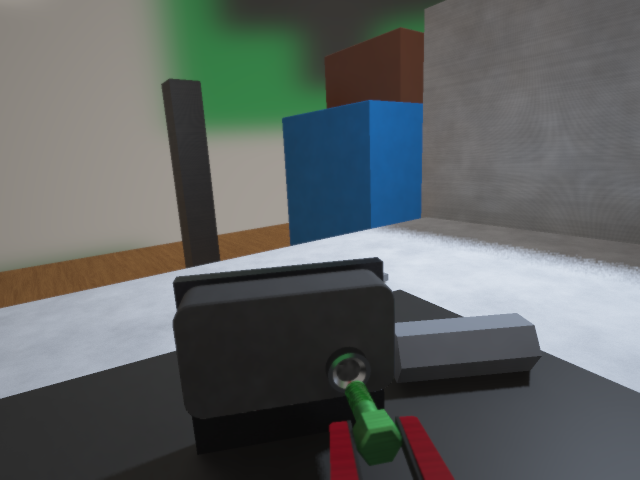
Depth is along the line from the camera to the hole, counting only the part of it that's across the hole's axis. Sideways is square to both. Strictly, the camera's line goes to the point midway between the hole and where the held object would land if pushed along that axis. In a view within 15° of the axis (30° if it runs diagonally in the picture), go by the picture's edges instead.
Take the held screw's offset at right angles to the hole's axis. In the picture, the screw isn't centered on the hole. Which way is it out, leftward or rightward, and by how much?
Leftward, 0.7 mm

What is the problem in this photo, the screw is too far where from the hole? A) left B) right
A
